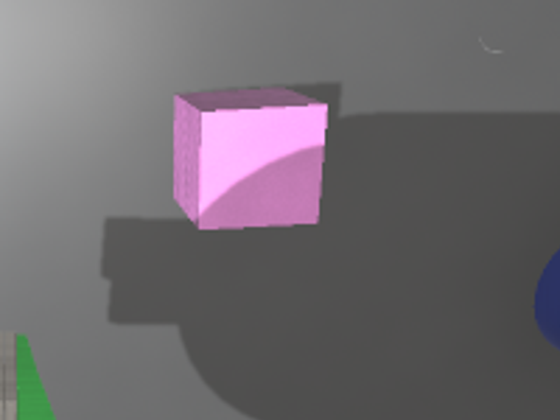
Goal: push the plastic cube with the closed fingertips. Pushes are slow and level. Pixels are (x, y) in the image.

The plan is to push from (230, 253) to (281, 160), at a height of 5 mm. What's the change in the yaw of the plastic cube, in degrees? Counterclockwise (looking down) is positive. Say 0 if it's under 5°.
34
